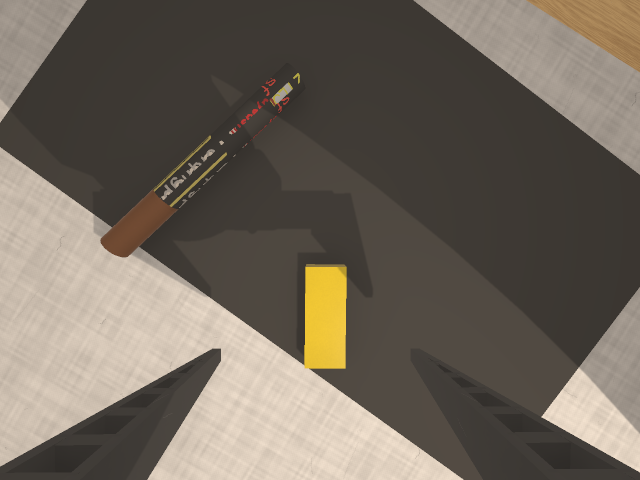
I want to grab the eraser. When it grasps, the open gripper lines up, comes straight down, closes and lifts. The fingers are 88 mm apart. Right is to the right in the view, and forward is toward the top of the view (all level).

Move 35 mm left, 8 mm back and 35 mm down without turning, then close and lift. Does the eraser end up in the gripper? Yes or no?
No

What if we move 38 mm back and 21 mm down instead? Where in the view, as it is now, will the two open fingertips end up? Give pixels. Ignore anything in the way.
(235, 406) and (396, 405)

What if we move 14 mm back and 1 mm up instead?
(220, 385) and (411, 384)

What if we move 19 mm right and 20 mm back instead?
(262, 396) and (450, 395)

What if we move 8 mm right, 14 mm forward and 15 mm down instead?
(247, 314) and (416, 314)

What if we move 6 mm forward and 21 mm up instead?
(200, 365) and (430, 364)

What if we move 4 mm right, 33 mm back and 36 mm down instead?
(249, 380) and (395, 380)
